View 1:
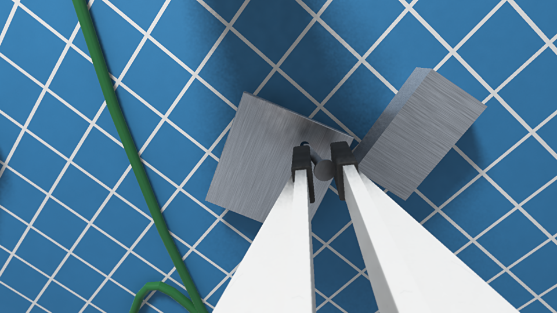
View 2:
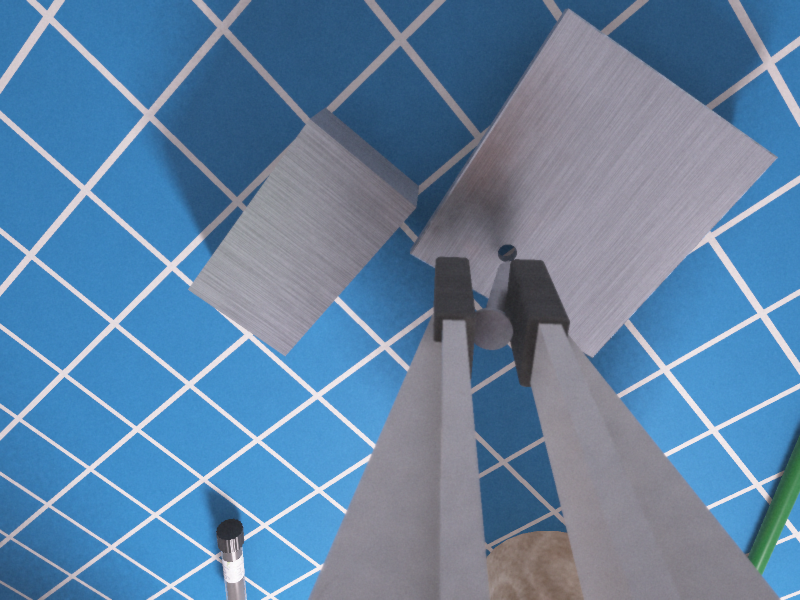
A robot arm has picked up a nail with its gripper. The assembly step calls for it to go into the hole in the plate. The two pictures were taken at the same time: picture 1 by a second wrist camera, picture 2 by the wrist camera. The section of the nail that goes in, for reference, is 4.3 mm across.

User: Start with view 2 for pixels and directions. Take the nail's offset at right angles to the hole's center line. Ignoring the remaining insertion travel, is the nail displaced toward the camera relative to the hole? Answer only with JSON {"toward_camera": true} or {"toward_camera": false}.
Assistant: {"toward_camera": false}
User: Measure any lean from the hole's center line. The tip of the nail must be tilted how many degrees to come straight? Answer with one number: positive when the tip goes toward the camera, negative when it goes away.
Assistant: +5.2°
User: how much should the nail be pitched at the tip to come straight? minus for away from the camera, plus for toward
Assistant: +5.2°
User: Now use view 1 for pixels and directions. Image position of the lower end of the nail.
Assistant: (304, 144)
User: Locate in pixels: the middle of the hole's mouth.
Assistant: (304, 145)
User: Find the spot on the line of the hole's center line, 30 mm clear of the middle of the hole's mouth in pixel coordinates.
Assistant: (305, 164)
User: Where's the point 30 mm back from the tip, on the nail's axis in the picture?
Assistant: (318, 162)
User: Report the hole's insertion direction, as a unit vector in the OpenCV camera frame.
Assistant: [0.07, -0.32, 0.94]
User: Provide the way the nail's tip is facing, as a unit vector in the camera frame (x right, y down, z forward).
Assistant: [-0.13, -0.31, 0.94]
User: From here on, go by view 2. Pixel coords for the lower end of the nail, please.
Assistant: (508, 261)
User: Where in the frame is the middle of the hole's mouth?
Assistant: (507, 253)
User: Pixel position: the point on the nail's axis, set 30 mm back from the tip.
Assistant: (495, 309)
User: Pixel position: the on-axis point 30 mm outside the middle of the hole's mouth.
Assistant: (522, 303)
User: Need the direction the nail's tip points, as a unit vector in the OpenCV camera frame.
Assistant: [0.27, -0.42, 0.87]
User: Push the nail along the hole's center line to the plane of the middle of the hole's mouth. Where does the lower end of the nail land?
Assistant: (507, 258)
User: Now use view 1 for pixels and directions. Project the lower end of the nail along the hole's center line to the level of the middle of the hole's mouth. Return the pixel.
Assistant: (304, 143)
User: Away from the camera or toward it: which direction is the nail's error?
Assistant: Toward the camera.
